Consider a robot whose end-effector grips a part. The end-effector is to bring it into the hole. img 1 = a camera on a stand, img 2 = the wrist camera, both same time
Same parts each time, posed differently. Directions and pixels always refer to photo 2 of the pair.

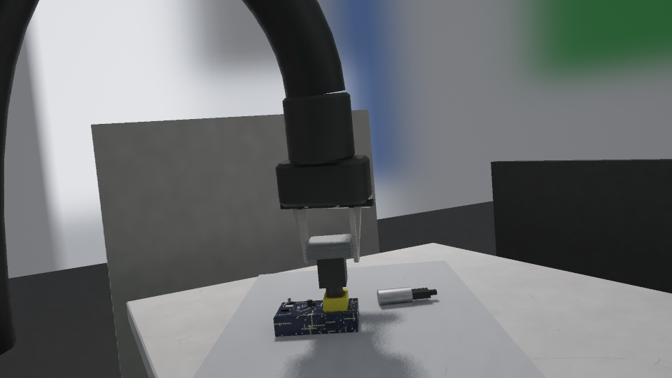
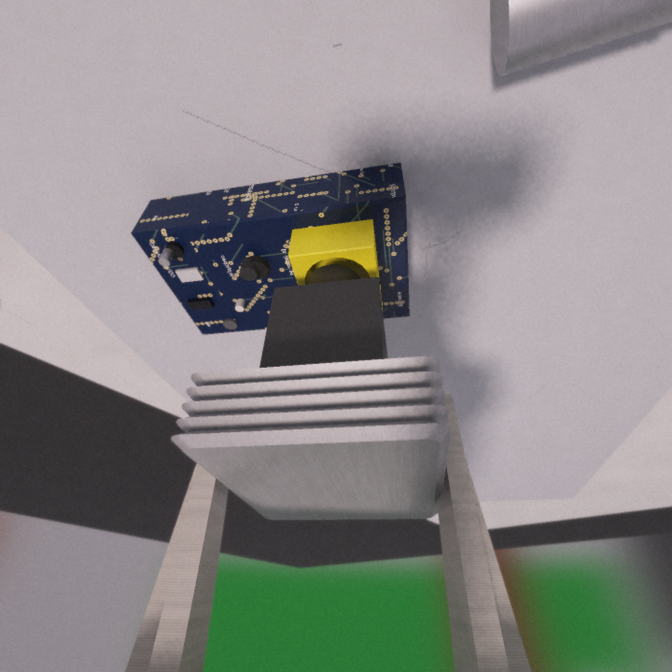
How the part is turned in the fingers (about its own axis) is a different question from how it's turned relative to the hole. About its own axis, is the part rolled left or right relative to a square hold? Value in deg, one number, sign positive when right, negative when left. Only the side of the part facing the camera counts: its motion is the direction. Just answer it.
-10.5
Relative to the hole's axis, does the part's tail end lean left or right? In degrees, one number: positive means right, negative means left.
-0.1
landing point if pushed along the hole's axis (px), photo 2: [338, 297]
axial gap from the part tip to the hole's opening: 0 mm

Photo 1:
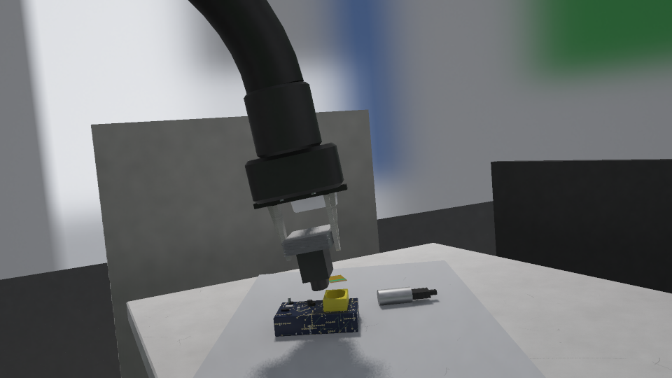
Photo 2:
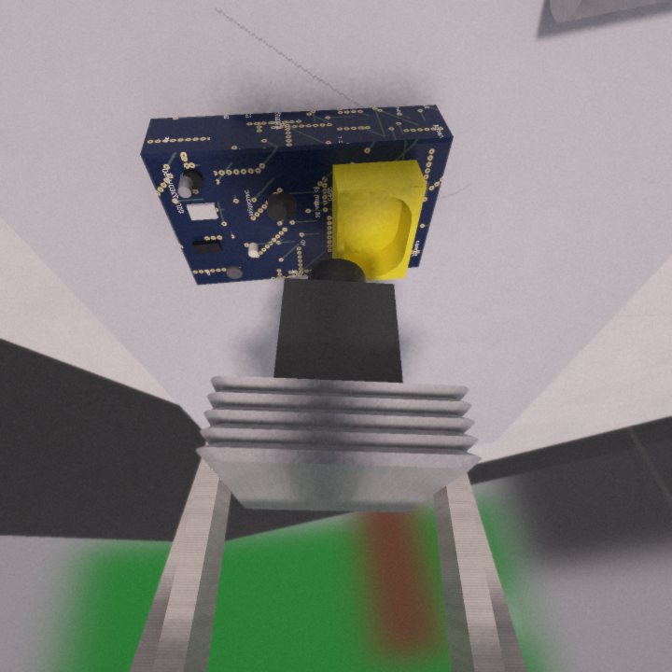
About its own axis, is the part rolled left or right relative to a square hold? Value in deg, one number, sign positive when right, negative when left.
3.3
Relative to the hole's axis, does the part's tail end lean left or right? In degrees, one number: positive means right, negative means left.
-7.6
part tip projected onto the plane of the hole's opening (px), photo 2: [331, 264]
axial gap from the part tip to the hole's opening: 12 mm

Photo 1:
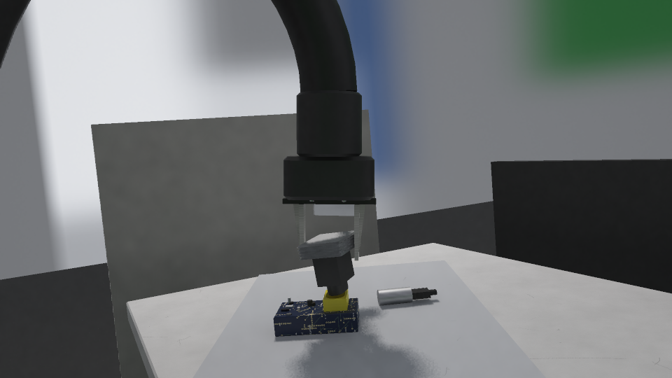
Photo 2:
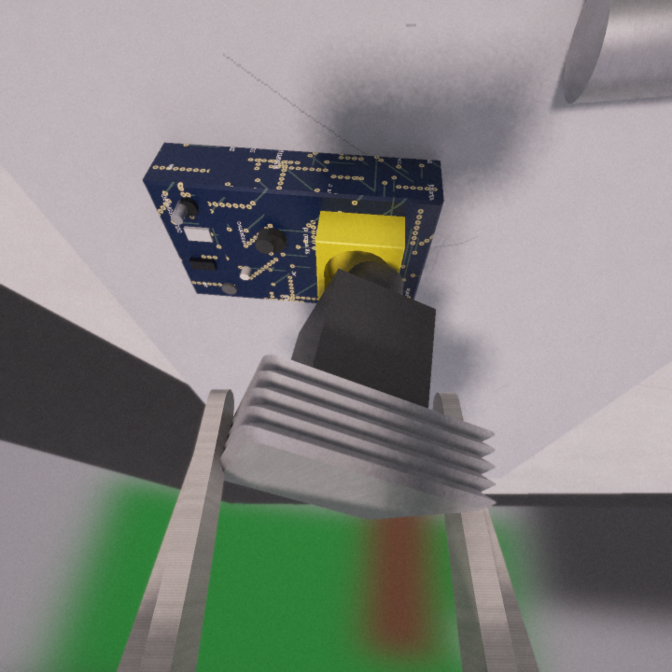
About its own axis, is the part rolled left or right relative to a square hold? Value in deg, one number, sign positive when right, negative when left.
20.3
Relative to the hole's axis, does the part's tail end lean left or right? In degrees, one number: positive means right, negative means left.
-6.0
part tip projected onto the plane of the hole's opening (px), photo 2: [366, 286]
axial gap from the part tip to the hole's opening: 2 mm
